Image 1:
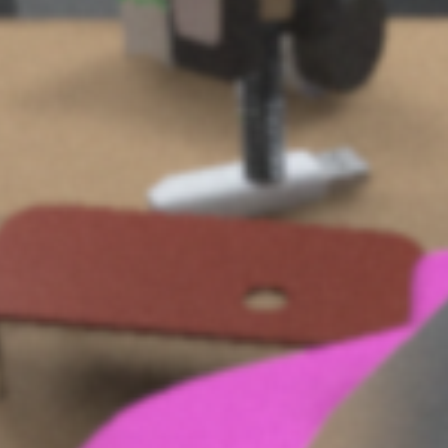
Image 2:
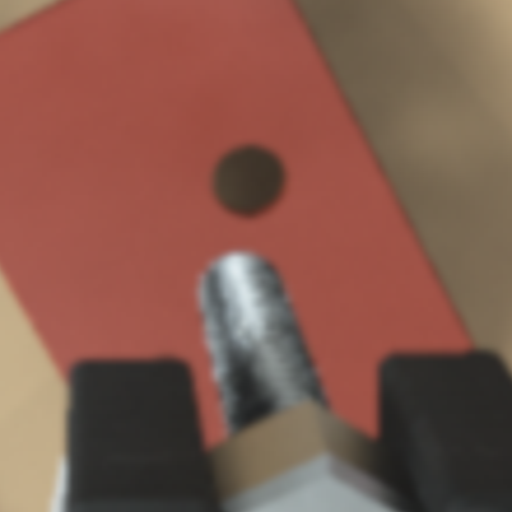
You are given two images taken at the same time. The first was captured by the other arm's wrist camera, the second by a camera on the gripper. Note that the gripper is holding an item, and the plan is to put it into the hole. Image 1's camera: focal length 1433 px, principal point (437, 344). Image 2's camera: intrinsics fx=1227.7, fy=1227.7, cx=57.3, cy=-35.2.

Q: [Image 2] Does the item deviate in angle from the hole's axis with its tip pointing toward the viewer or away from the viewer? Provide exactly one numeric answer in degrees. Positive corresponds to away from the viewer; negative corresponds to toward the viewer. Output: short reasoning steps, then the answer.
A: If it were straight, the item would be seen about 26° from end-on
It's seen about 26° from end-on
Its back end leans 26 - 26 = 0°
Final answer: 0

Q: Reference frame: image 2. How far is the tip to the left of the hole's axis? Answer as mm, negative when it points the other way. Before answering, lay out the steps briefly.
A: Tip at (241, 291), hole at (249, 181)
Gap along the axis ≈ 22.2 mm
Pushed straight in, it lands at (215, 202)
Its miss has a component of 39.5 px to the left
Scale that way ≈ 9.31 px/mm
Offset = 39.5 / 9.31 = 4.2 mm
Final answer: 4.2
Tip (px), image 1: (264, 177)
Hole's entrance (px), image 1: (265, 297)
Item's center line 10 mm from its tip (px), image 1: (262, 125)
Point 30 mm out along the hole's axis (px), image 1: (259, 148)
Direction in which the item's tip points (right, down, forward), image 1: [-0.03, 0.83, 0.56]
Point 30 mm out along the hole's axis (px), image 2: (297, 304)
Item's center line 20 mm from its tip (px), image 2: (275, 408)
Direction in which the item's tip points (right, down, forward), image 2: [0.02, -0.17, 0.98]
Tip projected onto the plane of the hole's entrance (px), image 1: (268, 285)
